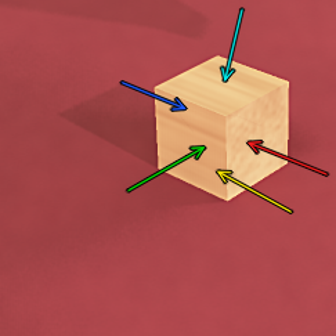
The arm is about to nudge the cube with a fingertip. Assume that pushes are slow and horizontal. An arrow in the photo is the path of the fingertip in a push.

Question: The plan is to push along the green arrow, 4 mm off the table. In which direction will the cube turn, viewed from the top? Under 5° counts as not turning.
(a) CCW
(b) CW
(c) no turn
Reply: b
